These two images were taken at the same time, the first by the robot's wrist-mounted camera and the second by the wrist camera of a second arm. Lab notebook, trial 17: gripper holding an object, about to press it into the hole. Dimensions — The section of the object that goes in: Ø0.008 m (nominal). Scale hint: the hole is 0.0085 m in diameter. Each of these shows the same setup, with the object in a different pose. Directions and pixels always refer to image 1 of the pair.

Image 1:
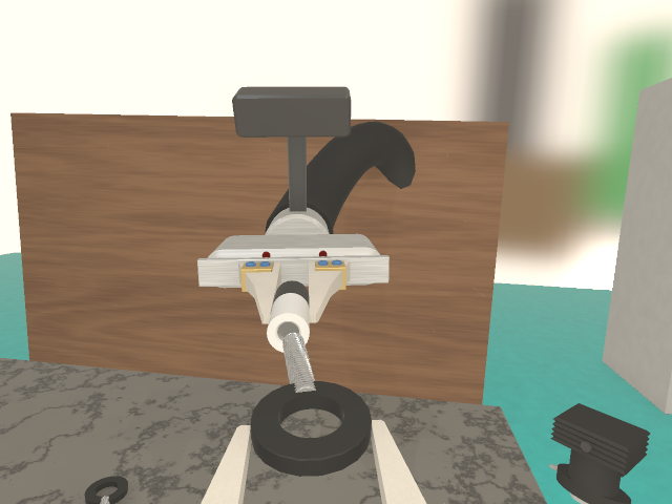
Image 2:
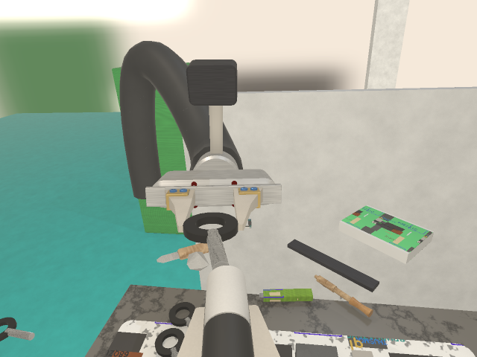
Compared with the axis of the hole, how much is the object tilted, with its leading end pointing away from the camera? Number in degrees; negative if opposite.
-3.9
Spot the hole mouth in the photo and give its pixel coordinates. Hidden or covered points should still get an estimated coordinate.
(288, 333)

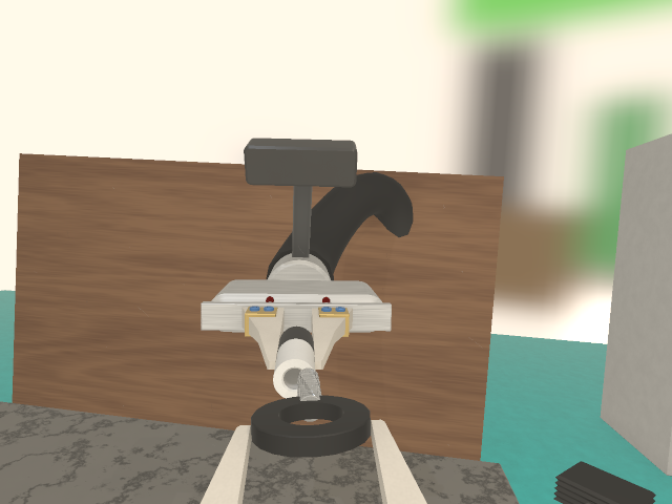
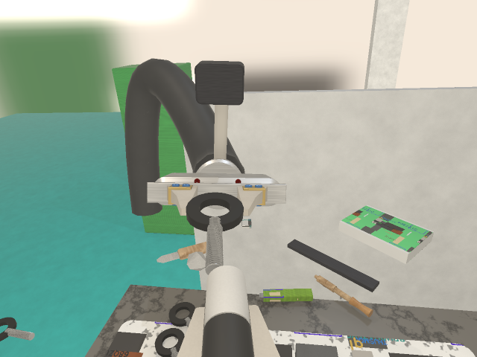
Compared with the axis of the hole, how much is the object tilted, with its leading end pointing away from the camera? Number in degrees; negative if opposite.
7.9
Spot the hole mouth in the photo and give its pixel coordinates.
(294, 379)

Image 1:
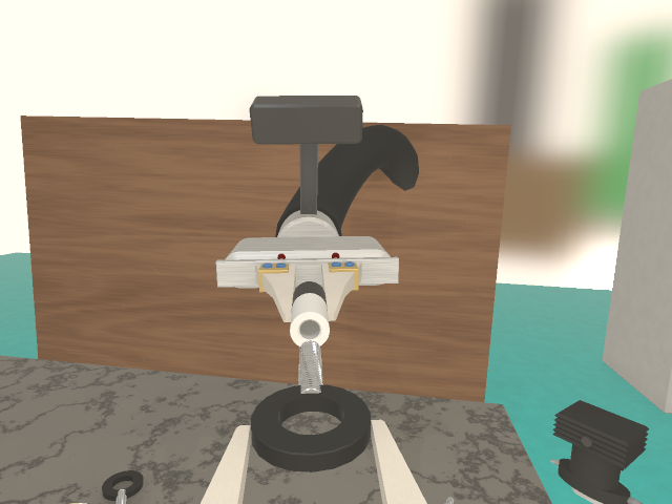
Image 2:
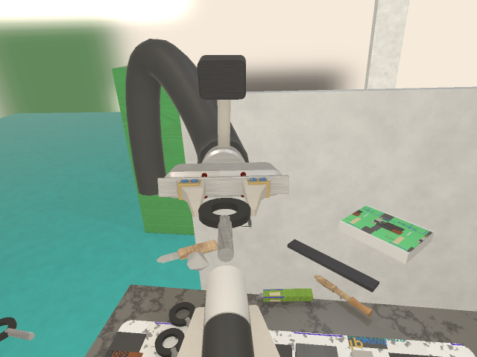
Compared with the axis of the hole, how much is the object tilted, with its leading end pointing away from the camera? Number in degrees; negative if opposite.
0.0
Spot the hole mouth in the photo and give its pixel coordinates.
(309, 330)

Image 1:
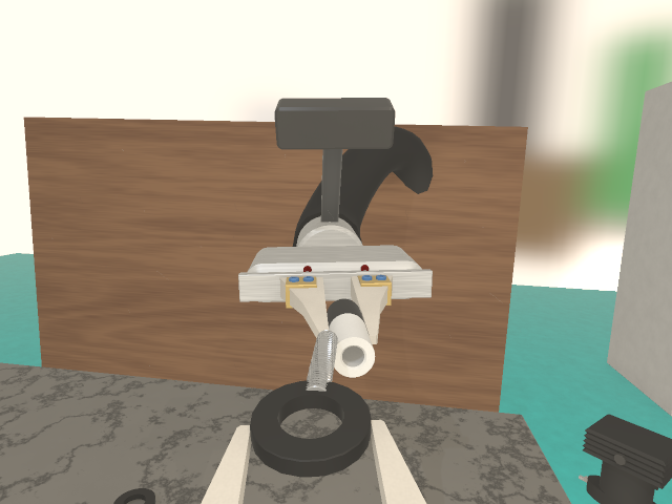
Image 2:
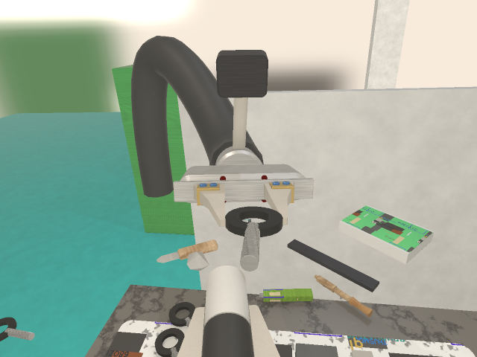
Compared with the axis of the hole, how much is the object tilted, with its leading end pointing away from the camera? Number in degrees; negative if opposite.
-4.3
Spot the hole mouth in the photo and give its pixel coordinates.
(353, 357)

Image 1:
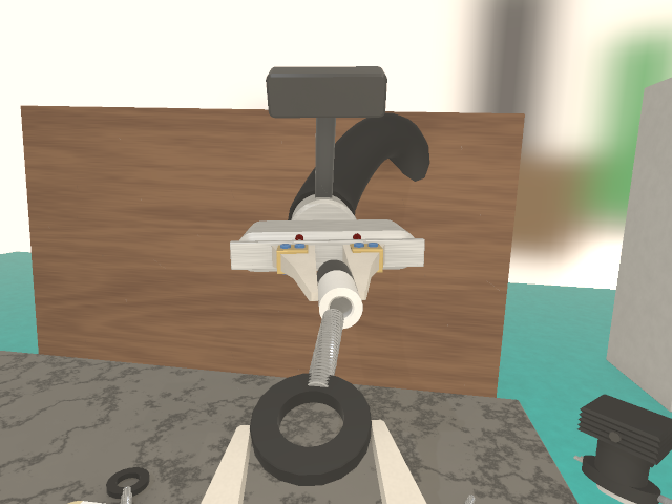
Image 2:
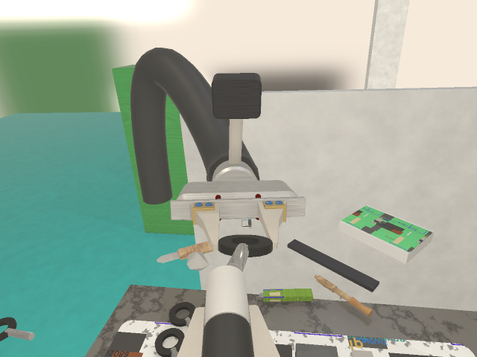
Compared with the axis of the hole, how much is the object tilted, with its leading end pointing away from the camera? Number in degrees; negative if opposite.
-16.2
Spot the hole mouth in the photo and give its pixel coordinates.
(341, 308)
